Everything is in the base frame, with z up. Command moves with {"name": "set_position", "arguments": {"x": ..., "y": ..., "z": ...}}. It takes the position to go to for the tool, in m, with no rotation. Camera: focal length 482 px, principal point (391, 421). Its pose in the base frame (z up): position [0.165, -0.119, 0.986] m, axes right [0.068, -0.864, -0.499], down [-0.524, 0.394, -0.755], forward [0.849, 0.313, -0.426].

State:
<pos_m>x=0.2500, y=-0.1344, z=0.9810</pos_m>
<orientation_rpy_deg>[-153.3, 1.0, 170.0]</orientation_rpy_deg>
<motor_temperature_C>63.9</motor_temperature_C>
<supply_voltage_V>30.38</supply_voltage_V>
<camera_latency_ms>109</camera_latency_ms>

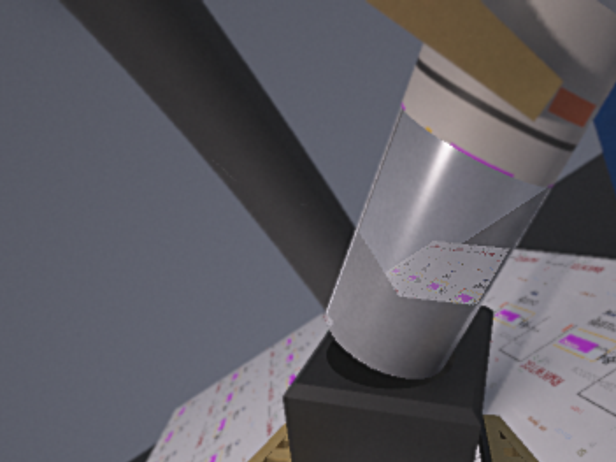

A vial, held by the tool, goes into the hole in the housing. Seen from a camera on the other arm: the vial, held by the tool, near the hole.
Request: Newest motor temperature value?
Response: 63.9 C
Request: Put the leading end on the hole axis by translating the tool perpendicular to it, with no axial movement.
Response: {"name": "set_position", "arguments": {"x": 0.2521, "y": -0.1353, "z": 0.9807}}
